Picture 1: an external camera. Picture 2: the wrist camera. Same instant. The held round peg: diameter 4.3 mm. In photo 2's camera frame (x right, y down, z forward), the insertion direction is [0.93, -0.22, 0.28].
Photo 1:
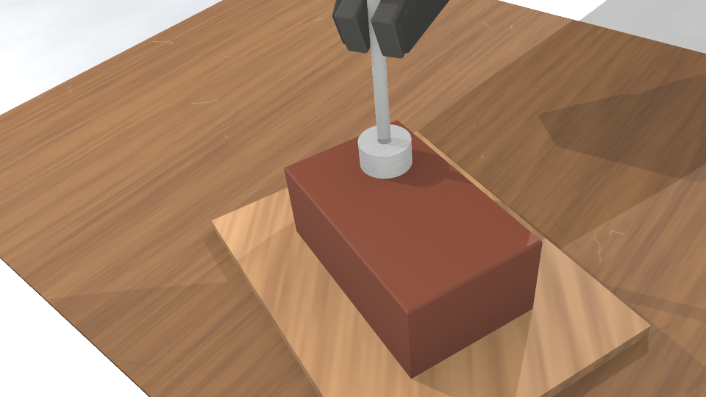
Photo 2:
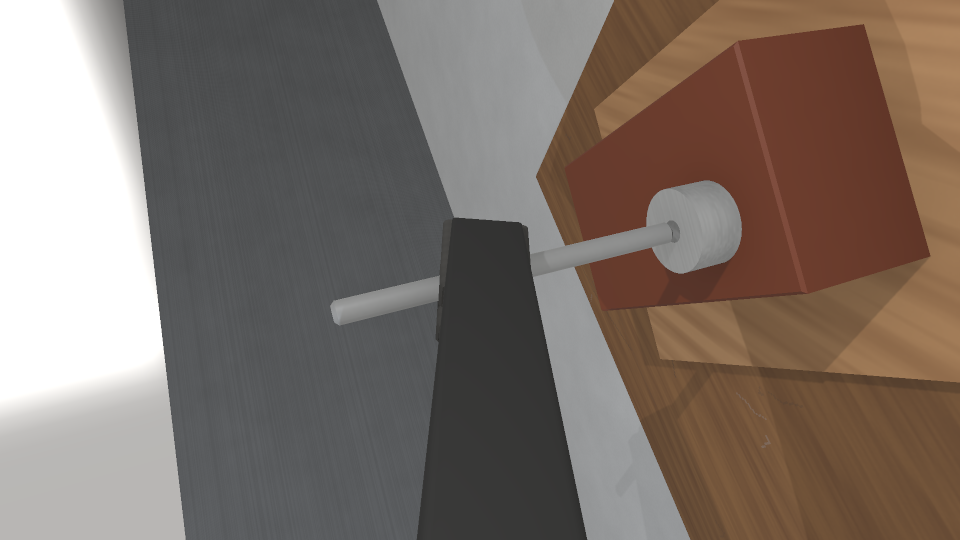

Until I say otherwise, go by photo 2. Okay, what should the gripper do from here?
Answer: It's lined up and straight, so guide it straight in.
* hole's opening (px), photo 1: (384, 139)
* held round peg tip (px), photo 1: (384, 137)
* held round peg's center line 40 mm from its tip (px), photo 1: (376, 24)
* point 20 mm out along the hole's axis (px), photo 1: (380, 87)
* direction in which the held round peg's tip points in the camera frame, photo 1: [0.09, 0.74, 0.66]
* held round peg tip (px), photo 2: (668, 232)
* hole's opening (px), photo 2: (672, 231)
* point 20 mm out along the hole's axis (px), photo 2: (586, 252)
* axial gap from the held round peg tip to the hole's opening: 1.1 mm
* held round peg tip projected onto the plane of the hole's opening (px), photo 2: (672, 231)
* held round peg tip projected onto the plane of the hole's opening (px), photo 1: (384, 139)
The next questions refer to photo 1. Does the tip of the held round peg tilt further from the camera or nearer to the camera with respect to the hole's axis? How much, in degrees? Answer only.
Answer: 0 deg
